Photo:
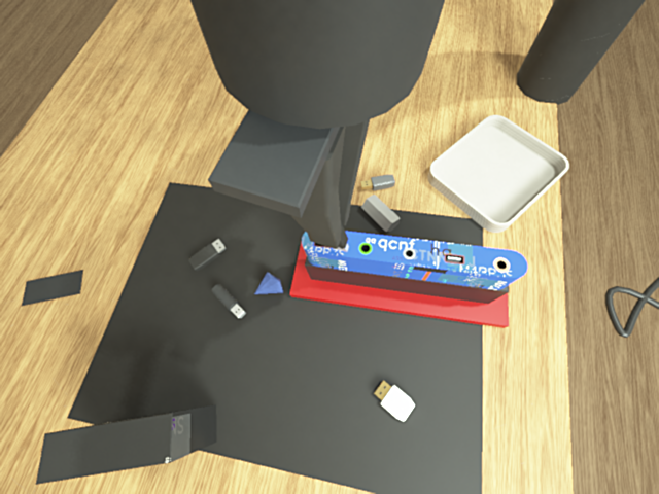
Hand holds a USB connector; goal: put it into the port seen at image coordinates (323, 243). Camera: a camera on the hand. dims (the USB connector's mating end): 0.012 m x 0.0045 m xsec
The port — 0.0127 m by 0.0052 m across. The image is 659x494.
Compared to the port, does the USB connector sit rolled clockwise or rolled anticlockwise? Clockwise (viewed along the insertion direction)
Clockwise
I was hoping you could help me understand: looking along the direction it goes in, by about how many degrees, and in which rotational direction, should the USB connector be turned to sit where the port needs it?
10° counterclockwise
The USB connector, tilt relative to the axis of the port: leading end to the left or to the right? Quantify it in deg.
Can't tell exactly from this view: probably between 2° right and 36° right. I'd look again from closer, or from another side.
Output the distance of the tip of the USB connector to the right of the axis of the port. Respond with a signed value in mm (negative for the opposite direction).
+12.4
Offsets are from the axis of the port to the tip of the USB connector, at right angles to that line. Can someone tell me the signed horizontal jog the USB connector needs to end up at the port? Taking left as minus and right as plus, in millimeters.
-12.4 mm
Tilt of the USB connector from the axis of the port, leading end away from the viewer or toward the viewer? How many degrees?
Unclear from this view: probably between 20° toward and 18° away. A closer look or another angle would help.
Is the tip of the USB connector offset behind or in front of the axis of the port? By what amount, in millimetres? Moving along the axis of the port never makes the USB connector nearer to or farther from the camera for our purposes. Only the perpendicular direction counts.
In front, 10.2 mm
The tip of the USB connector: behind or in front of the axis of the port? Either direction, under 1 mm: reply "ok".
In front
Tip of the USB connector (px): (340, 247)
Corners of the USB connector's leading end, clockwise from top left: (334, 243), (349, 246), (347, 252), (332, 248)
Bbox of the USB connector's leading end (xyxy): [332, 243, 349, 252]
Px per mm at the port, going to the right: 1.3
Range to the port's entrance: 25.0 cm
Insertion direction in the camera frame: [0.07, 0.39, 0.92]
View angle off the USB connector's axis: 26°
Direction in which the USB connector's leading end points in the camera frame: [0.25, 0.39, 0.89]
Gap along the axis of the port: 9.3 mm
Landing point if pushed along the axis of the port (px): (341, 252)
